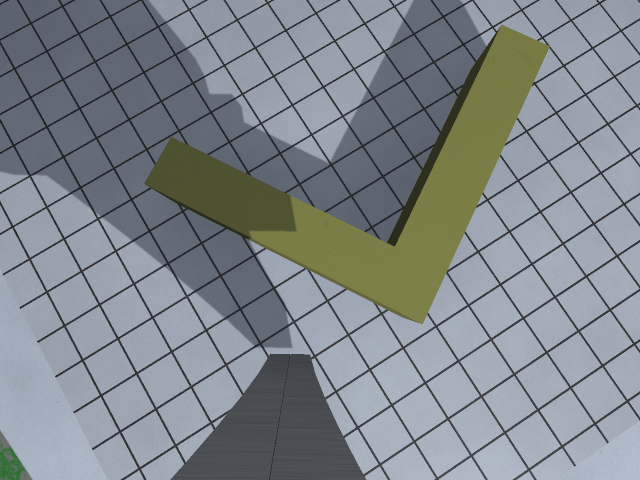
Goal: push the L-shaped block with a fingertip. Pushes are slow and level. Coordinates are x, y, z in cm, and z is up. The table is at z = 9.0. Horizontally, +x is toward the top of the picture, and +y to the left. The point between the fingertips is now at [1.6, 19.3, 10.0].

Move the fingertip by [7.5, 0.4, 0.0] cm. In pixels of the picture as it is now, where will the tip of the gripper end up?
[282, 160]

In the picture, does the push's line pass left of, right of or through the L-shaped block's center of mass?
Left of it

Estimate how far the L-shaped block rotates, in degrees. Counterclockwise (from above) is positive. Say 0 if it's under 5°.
-30

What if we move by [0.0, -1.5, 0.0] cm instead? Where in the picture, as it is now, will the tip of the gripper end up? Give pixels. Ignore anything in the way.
[334, 367]
